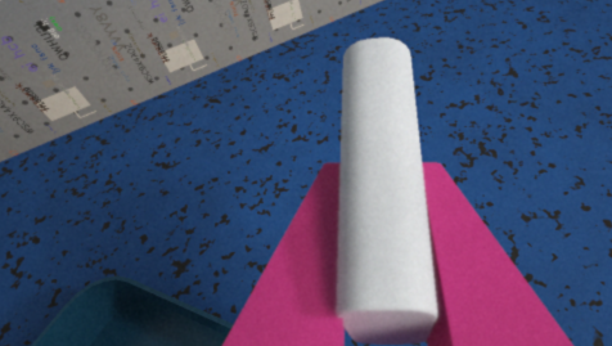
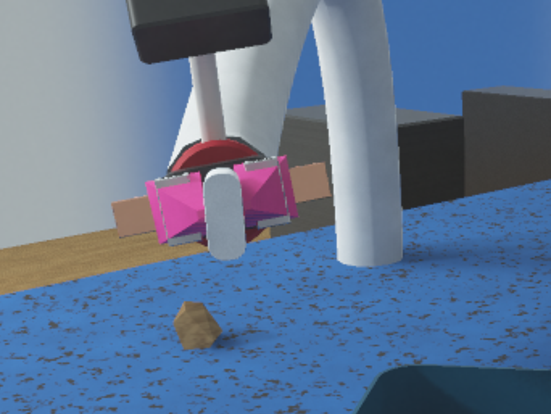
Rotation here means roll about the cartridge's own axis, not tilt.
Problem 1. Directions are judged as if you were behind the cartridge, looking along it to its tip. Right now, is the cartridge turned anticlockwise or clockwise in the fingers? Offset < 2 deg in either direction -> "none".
Anticlockwise

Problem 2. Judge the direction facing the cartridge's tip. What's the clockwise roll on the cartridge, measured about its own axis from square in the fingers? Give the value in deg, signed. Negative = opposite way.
6.8
